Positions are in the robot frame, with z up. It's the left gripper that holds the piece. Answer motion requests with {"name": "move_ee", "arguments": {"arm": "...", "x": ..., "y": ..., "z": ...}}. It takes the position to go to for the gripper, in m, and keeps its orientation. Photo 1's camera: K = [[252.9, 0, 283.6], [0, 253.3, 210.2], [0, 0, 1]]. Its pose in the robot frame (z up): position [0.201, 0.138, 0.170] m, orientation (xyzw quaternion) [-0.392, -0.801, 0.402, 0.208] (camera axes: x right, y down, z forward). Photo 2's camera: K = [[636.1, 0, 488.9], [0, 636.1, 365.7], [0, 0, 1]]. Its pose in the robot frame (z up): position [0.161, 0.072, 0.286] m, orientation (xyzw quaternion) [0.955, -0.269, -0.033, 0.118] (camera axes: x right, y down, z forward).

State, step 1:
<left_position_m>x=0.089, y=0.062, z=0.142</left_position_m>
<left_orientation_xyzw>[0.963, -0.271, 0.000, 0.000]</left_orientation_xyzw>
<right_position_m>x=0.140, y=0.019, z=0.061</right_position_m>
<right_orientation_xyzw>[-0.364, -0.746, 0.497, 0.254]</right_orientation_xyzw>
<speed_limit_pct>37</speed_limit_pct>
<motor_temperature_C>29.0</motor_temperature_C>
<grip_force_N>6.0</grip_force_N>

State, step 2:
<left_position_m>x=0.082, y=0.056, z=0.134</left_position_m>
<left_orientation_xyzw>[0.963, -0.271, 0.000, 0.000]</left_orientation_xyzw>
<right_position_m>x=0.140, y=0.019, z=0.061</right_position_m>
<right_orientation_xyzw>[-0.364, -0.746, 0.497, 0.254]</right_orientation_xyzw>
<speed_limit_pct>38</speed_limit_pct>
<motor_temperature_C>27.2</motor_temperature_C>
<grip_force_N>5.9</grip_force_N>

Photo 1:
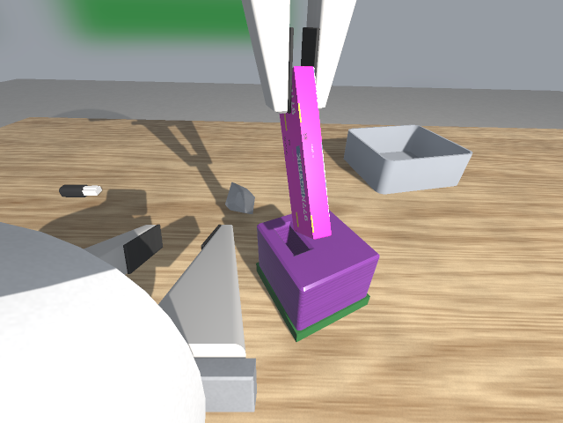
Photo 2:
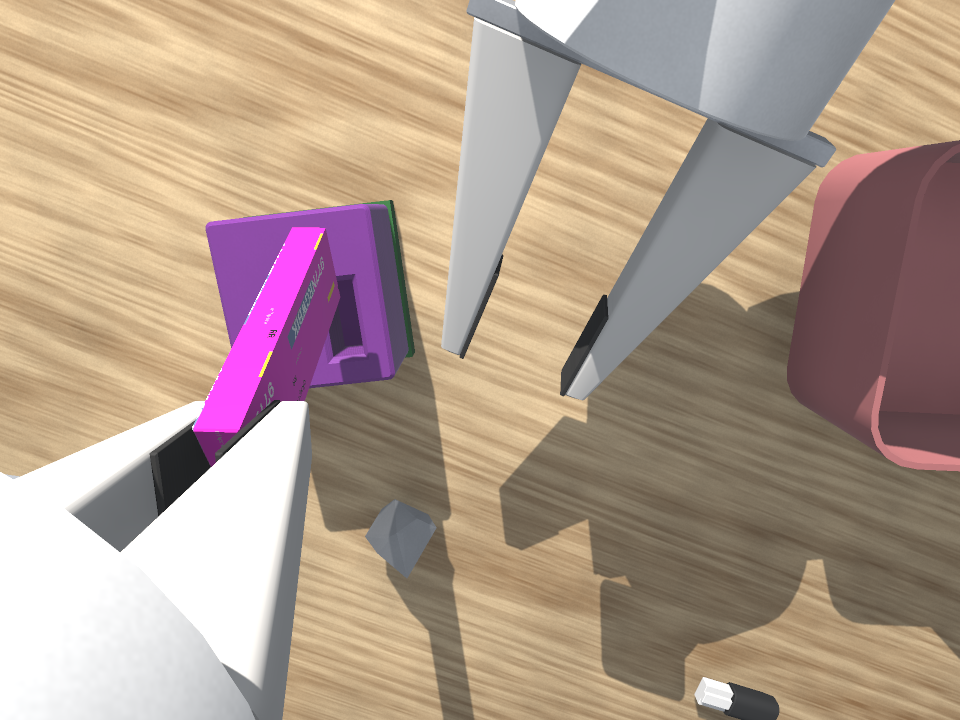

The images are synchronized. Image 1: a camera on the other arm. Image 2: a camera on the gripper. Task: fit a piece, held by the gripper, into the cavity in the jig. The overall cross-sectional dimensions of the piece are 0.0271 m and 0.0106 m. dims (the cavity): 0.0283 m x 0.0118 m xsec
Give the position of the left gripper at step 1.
x=0.089, y=0.062, z=0.142

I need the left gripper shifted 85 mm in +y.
{"name": "move_ee", "arguments": {"arm": "left", "x": 0.082, "y": 0.141, "z": 0.134}}
